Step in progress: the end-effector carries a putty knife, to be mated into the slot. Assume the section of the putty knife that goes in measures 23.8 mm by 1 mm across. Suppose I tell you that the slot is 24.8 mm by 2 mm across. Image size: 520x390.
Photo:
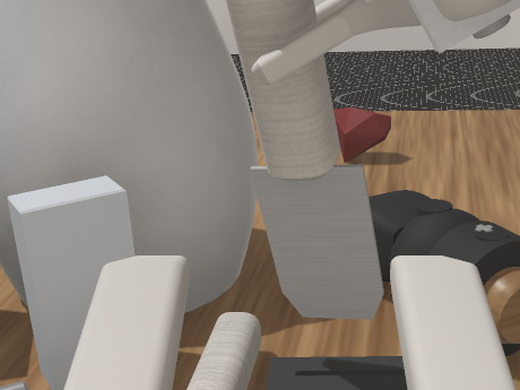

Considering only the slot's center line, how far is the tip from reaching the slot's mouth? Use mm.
11.2 mm

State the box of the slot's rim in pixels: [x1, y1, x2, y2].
[295, 370, 403, 375]

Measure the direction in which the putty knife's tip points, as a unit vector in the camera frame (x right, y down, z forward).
[0.19, 0.79, 0.59]

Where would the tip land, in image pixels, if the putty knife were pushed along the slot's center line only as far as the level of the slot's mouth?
x=338, y=359

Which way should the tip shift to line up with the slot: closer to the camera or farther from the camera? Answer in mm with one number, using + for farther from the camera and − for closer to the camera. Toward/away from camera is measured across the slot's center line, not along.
-6.1

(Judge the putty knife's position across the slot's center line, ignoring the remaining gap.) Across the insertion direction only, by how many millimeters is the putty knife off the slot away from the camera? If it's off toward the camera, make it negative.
+6.1 mm

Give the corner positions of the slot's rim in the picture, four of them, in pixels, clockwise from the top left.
x=295, y=371, x=402, y=370, x=403, y=374, x=295, y=375

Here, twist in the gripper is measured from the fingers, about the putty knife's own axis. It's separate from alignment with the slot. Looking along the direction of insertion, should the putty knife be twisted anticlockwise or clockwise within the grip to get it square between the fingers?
anticlockwise

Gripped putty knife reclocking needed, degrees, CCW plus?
+14°

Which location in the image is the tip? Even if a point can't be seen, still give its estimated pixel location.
x=337, y=317

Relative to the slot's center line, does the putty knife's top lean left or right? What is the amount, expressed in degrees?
left, 8°

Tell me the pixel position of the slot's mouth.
x=348, y=372

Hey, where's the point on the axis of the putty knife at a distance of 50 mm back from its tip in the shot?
x=298, y=132

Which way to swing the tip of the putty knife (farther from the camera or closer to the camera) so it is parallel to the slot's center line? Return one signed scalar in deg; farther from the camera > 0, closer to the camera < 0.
-14

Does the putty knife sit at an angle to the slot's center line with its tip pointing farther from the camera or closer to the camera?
farther

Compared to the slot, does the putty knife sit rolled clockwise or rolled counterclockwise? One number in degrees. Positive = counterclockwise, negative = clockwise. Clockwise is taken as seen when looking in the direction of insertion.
-13

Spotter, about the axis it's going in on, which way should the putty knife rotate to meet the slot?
Counterclockwise
